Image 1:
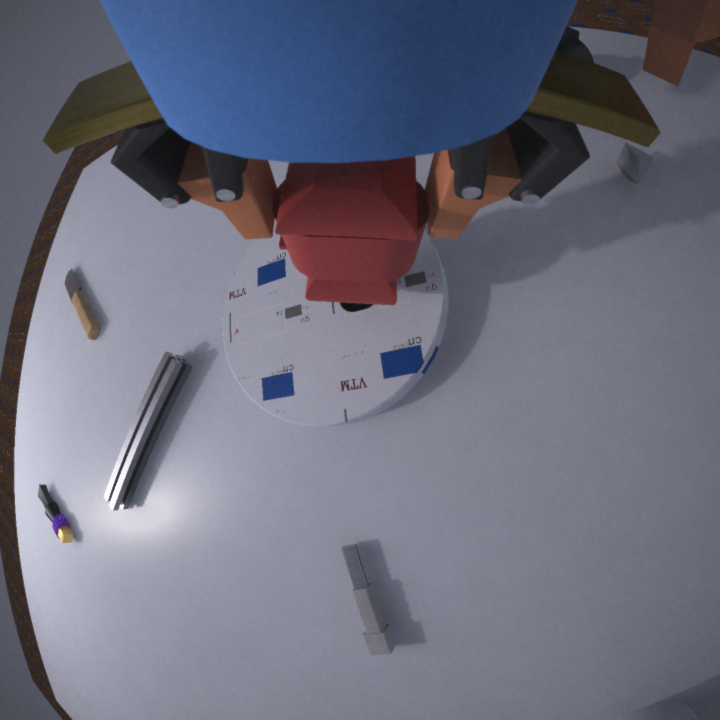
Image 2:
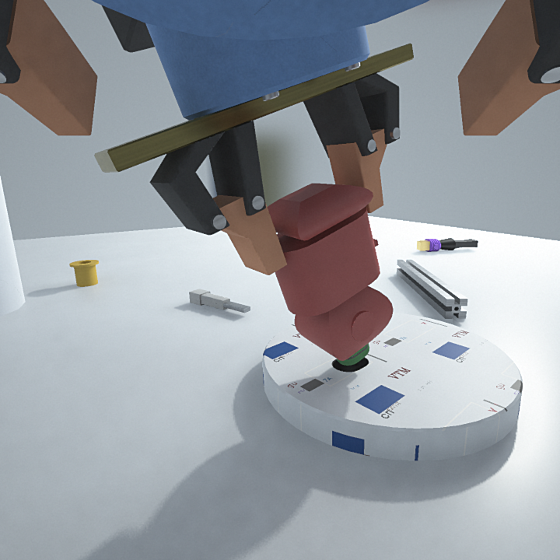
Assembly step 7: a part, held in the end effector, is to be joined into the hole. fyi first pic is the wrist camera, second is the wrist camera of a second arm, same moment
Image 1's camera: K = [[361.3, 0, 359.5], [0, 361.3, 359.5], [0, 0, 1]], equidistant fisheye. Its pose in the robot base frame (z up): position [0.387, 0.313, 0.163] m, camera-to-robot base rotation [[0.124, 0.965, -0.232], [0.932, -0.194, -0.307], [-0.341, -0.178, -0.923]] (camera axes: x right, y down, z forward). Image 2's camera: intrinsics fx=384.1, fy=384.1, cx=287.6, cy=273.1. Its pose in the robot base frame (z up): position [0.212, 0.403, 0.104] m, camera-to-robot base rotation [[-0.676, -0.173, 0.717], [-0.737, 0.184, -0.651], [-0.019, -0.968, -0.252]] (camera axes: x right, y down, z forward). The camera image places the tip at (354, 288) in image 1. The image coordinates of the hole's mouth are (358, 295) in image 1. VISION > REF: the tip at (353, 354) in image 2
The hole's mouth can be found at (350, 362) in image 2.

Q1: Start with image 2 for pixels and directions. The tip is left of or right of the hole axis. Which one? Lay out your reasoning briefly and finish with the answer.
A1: Tip at (353, 354), hole at (350, 362)
Gap along the axis ≈ 5.2 mm
Pushed straight in, it lands at (353, 363)
Its miss has a component of 2.9 px right
Scale that way ≈ 2.08 px/mm
Offset = 2.9 / 2.08 = 1.4 mm
=> Right
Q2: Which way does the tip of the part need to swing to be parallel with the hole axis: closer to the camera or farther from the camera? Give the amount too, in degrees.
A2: Closer, 15°
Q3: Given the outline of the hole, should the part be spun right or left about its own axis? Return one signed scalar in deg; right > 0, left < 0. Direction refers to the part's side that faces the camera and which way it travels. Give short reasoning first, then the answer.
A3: Across its tip, its midline runs from (340, 363) to (365, 345)
Matched to the hole, that would run from (343, 364) to (363, 344)
So it's rolled about 11° left
=> 11
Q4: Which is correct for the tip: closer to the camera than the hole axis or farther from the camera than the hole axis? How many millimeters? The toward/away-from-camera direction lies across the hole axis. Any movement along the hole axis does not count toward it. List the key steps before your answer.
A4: Image 2: tip at (353, 354), hole at (350, 362)
Image 1: tip at (354, 288), hole at (358, 295)
Let g be the gap along the axis, d the offset away from image 2's camera, and s the offset to the right in image 2
s ≈ 1.4 mm
In image 2 it looks 4.2 mm out along the axis: 0.89 g + 0.46 d = 4.2
In image 1 it looks -0.9 mm across the axis (down is positive): 1.0 d + 0.06 s = -0.9
Solving: g = 5.2 mm, d = -1.0 mm
=> Closer, 1.0 mm
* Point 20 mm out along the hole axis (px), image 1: (342, 280)
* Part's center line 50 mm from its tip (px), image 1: (351, 232)
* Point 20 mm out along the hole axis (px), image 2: (351, 324)
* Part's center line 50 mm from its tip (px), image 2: (327, 264)
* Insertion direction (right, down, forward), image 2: [0.02, 0.97, 0.25]
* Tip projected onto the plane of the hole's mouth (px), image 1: (357, 292)
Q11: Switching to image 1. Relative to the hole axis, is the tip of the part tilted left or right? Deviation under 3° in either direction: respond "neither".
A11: Left
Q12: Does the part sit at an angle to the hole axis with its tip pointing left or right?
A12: Left
